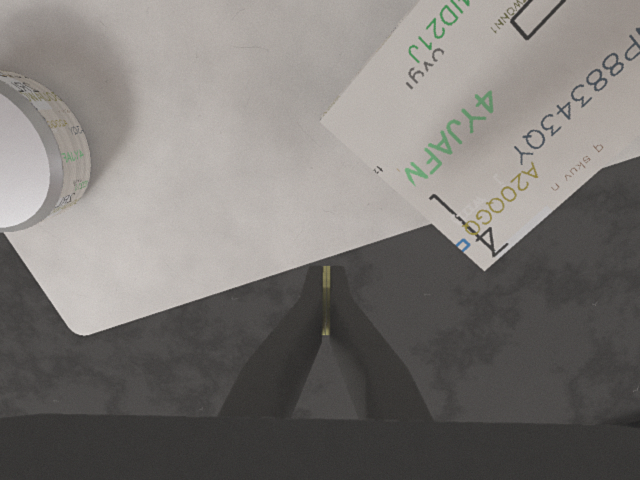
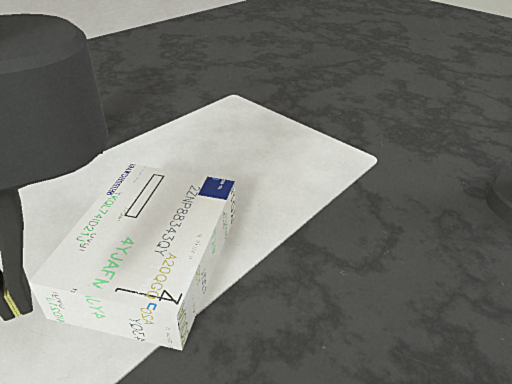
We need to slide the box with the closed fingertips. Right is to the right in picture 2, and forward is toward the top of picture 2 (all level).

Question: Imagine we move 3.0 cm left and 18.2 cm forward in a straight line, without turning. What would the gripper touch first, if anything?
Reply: Nothing
